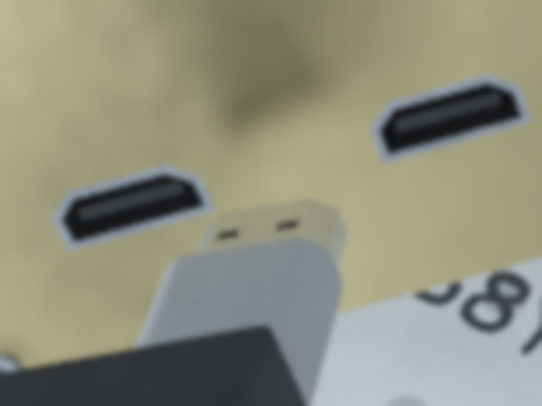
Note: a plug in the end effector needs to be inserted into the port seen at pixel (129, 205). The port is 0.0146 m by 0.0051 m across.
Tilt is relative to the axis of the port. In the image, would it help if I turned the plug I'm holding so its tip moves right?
No
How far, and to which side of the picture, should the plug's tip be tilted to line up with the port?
11° to the left
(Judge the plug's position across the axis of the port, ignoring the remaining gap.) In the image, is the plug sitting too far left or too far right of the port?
Right
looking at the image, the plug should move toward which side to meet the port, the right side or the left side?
the left side
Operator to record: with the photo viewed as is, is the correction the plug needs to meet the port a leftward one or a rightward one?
Leftward
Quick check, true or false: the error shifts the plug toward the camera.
True
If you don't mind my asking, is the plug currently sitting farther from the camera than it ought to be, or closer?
closer
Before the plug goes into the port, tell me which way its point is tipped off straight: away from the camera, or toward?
Toward
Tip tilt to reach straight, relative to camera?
4° away from the camera.
